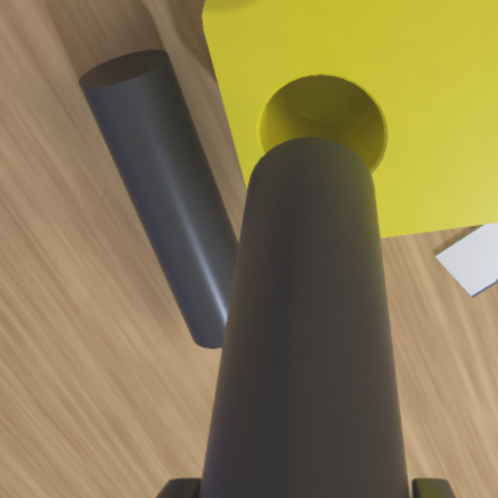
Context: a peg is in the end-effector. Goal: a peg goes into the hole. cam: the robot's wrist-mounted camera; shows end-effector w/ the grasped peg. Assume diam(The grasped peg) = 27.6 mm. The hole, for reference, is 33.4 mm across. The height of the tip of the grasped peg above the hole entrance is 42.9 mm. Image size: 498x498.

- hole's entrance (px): (322, 135)
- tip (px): (311, 194)
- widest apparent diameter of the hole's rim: 126 px
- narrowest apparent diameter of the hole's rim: 114 px
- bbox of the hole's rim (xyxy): [259, 75, 384, 190]
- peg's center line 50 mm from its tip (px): (308, 343)
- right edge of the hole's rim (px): (384, 143)
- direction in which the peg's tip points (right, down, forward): [-0.05, -0.55, 0.84]
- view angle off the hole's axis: 25.1°
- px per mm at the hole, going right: 3.8
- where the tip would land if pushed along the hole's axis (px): (320, 115)

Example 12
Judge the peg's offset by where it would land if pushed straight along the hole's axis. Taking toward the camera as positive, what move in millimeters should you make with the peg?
-5.9 mm

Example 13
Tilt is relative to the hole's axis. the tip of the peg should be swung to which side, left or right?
right

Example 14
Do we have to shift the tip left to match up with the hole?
no
